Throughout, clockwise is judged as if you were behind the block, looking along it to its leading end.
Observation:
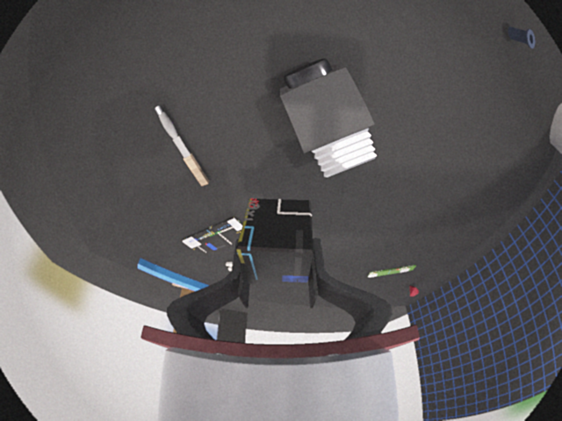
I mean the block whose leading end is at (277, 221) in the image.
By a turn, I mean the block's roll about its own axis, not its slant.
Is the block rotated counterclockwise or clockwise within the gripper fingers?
counterclockwise
